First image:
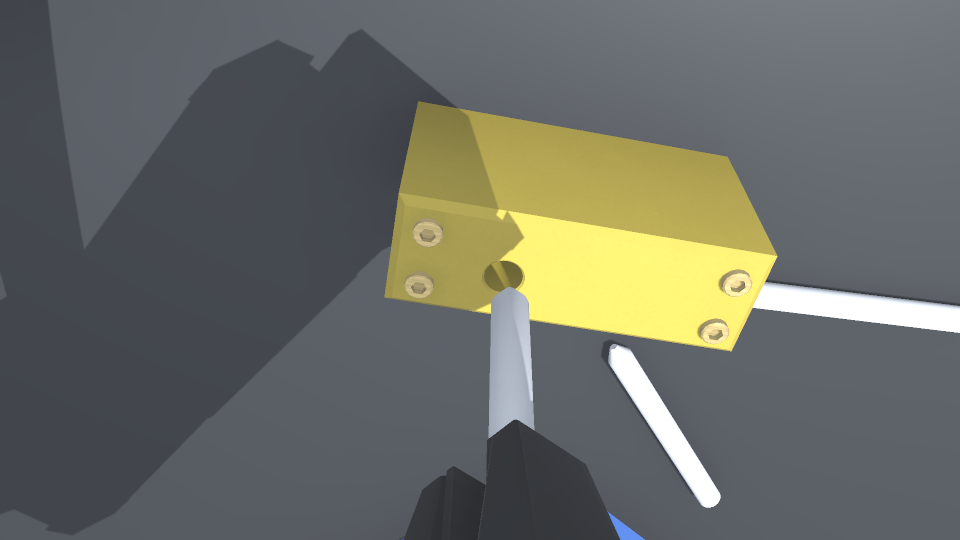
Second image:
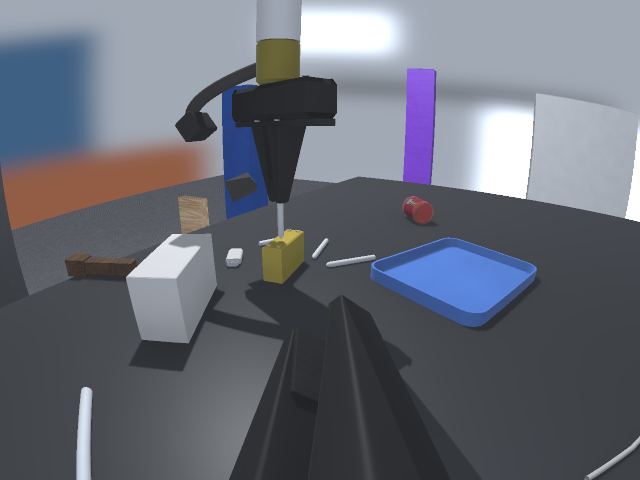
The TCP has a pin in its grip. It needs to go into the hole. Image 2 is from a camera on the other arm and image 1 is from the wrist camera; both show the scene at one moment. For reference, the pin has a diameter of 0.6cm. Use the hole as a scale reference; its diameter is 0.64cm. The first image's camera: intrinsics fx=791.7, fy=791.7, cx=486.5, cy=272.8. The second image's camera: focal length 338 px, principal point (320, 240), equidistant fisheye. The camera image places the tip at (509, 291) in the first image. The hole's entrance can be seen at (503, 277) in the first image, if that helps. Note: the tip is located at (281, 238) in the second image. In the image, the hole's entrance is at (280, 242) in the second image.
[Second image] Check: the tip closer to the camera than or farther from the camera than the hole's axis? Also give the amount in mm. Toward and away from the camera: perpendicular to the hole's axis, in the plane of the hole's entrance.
farther, 1 mm
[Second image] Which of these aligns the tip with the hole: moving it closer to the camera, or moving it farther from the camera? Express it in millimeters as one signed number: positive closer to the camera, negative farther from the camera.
+1
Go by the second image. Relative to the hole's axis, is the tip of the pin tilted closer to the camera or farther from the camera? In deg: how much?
0°
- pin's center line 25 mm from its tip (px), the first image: (511, 401)
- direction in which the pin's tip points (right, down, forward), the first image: [0.02, -0.58, 0.81]
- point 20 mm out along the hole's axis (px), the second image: (280, 223)
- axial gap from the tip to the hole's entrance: 4 mm
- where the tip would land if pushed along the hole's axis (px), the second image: (281, 241)
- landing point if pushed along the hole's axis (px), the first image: (509, 278)
